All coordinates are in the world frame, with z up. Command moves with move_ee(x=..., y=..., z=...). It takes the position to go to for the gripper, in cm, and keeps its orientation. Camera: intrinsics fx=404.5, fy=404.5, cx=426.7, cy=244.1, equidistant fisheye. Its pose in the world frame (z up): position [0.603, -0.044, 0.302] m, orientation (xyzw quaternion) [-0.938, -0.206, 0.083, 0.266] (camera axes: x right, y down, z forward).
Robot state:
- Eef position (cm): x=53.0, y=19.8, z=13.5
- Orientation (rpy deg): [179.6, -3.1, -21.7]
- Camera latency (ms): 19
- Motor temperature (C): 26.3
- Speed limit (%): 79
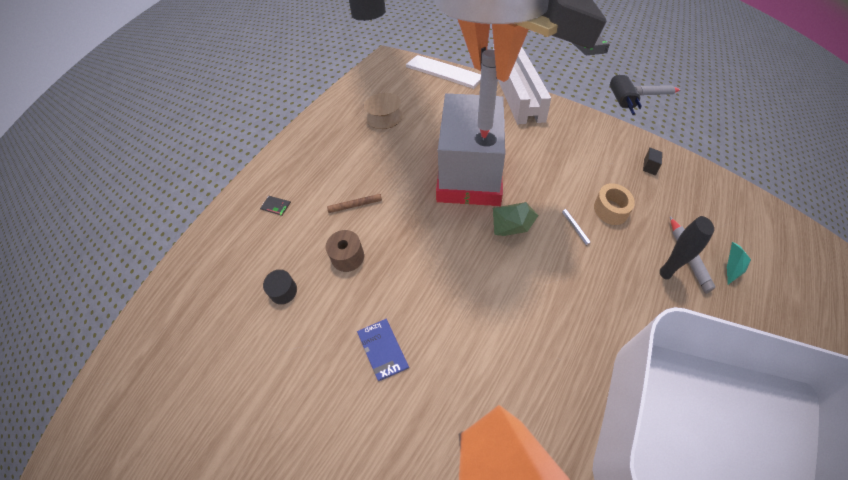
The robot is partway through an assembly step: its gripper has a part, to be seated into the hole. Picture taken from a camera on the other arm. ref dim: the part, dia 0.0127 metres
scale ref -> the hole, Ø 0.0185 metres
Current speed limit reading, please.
79%
